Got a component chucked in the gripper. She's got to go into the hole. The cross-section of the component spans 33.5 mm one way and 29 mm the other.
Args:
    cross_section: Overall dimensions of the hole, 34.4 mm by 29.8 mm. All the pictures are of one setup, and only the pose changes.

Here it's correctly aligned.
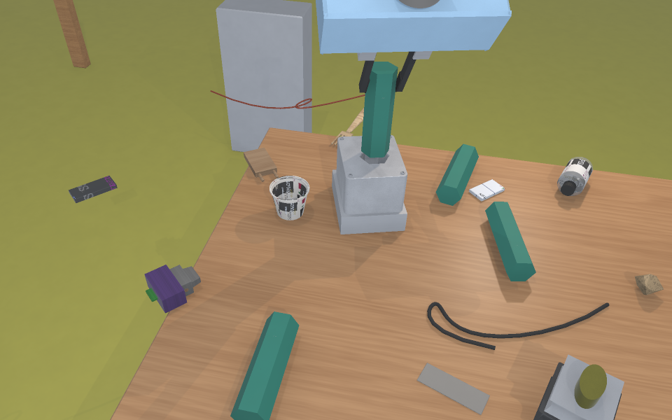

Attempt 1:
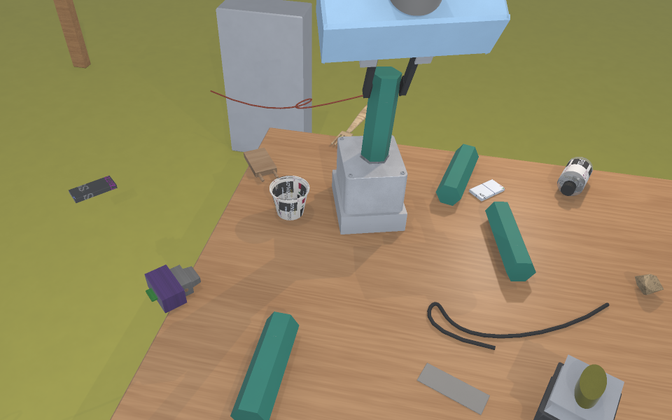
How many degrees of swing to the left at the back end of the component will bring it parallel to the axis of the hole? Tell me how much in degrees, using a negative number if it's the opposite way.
+3
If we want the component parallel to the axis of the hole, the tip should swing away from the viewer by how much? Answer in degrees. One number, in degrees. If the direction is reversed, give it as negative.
+1
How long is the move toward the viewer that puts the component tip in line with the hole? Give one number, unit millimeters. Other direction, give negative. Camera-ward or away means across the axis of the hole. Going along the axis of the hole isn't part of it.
+0.2
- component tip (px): [374, 154]
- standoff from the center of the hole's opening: 2.0 mm

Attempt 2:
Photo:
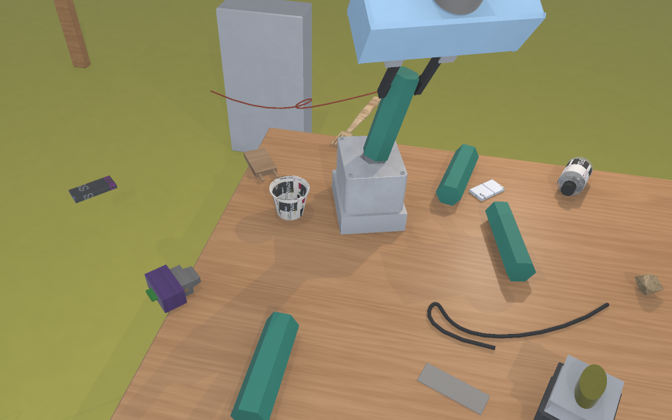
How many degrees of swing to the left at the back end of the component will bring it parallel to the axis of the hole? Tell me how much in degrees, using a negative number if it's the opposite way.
+14
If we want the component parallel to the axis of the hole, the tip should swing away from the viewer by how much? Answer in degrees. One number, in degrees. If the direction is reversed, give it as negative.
+4
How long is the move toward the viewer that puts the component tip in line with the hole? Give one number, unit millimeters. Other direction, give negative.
-2.9
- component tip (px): [375, 153]
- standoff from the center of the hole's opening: 4.9 mm

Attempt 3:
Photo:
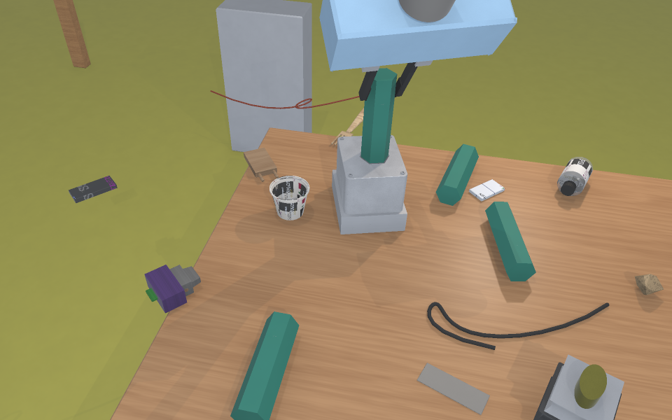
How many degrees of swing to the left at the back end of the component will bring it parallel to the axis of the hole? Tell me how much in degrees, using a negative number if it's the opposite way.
0
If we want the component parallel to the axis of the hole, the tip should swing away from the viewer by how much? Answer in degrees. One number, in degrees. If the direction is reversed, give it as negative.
0
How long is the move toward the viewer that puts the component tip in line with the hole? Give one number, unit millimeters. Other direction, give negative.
-0.1
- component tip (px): [374, 155]
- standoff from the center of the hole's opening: 0.2 mm

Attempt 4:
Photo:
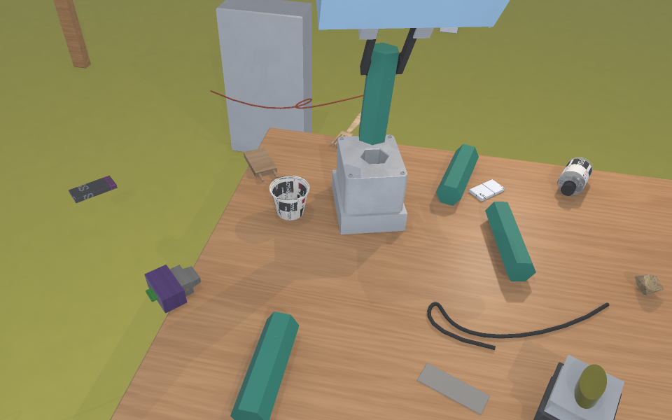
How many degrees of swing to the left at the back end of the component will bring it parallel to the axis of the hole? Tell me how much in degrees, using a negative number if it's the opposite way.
+3
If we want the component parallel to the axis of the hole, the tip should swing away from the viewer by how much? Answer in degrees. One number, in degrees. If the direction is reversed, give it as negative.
+4
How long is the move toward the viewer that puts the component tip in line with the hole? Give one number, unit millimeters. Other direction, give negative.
-7.4
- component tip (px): [371, 137]
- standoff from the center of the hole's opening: 29.8 mm

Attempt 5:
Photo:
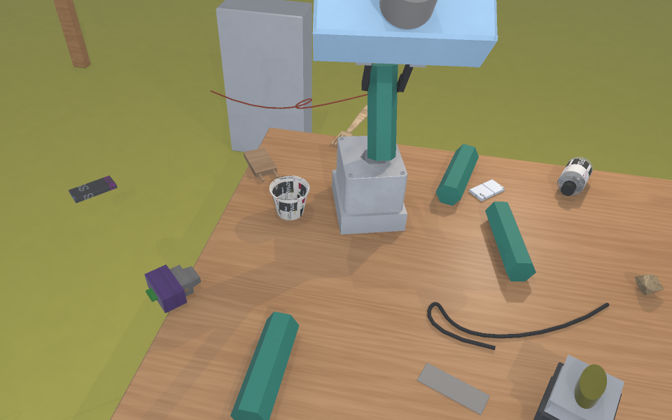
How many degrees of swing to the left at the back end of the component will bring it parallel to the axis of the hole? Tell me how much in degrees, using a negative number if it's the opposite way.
-5
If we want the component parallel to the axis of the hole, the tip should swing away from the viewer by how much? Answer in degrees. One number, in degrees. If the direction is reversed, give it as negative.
+19
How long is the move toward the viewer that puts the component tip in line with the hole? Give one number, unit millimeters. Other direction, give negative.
-10.3
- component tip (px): [381, 157]
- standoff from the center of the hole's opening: 6.0 mm
